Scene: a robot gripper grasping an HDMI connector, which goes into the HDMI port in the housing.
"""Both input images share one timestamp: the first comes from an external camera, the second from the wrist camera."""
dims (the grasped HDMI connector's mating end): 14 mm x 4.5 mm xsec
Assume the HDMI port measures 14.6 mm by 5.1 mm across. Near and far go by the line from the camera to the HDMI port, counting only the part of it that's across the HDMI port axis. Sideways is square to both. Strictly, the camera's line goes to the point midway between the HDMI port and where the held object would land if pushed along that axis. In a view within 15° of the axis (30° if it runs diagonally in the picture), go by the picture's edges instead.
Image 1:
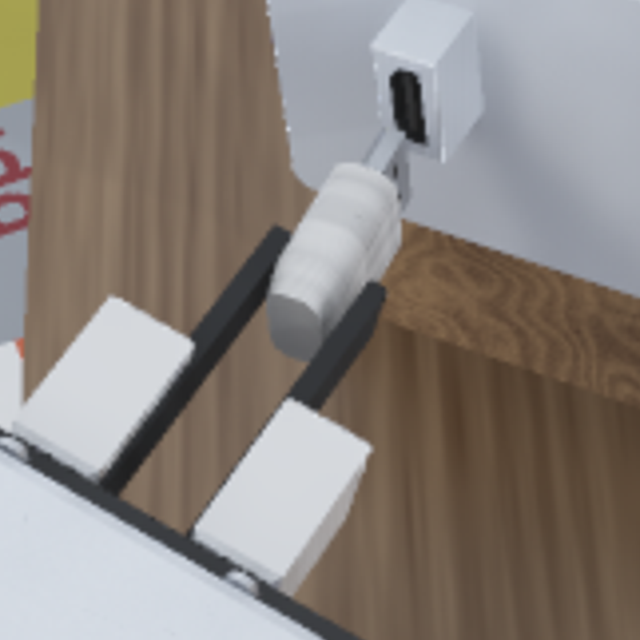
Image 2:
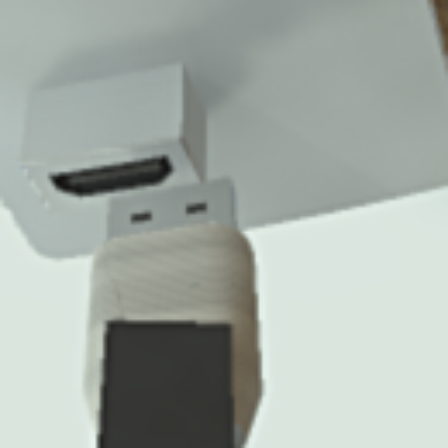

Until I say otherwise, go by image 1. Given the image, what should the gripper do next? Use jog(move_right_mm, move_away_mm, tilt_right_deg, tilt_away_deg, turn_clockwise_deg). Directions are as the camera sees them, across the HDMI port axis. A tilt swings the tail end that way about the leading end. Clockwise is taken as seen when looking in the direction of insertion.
jog(-3.2, -6.6, -5, 0, -3)
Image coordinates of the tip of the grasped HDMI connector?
[395, 160]
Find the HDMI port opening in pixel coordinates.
[407, 105]
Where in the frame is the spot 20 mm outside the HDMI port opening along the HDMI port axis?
[339, 197]
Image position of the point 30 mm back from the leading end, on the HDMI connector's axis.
[305, 310]
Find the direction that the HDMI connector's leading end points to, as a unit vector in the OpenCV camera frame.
[0.35, -0.70, 0.63]
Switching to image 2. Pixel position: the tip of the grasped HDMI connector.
[174, 198]
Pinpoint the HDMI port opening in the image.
[113, 178]
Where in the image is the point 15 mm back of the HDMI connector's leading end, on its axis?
[173, 298]
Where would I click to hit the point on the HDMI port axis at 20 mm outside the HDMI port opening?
[103, 317]
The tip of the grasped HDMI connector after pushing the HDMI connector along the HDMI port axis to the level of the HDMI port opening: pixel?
[174, 170]
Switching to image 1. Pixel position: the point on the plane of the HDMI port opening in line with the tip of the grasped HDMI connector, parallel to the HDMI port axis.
[409, 141]
